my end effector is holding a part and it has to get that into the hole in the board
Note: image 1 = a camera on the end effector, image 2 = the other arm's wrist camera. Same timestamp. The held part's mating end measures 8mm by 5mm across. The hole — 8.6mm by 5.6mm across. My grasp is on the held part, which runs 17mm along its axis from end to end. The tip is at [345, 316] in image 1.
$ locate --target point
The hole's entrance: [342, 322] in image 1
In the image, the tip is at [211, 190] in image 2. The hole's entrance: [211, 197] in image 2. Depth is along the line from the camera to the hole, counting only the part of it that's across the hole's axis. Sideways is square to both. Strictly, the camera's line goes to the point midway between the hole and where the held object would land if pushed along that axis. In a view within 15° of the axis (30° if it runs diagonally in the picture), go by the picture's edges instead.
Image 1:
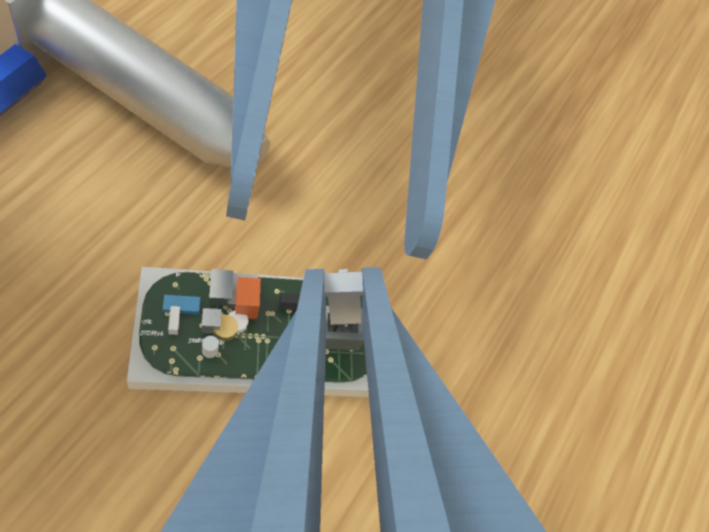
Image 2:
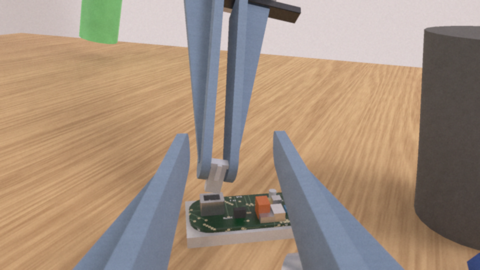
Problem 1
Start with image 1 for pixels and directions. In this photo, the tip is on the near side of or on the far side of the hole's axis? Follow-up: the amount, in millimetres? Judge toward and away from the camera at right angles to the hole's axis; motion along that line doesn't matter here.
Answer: 0.0 mm

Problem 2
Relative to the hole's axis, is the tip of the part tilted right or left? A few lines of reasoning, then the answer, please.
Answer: Tip at [345, 316]
10 mm back along its center line: [344, 297]
If it were straight, that would be at [353, 300]
The difference has a component of 9.3 px left
At about 3.93 px/mm, that's 9.3 / 3.93 = 2.4 mm
Its rear end leans asin(2.4 / 10) = 14° that way, so its tip points right
So: right

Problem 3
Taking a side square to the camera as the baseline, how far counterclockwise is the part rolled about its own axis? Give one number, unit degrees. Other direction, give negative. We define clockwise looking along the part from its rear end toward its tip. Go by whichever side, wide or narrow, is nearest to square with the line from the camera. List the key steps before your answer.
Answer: Across its tip, its midline runs from [330, 316] to [360, 315]
Square to the camera, that would run from [330, 317] to [360, 315]
So it's rolled about 2° clockwise
So: -2
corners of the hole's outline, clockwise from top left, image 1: [327, 312], [357, 314], [358, 333], [327, 331]
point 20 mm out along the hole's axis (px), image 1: [358, 290]
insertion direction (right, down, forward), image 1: [-0.22, 0.46, 0.86]
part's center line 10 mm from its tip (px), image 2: [216, 174]
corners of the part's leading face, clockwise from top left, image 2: [204, 186], [218, 188], [219, 193], [204, 192]
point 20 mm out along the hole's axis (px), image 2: [211, 163]
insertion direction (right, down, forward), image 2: [-0.01, 0.93, 0.37]
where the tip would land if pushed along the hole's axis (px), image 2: [212, 197]
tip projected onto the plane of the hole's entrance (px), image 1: [342, 322]
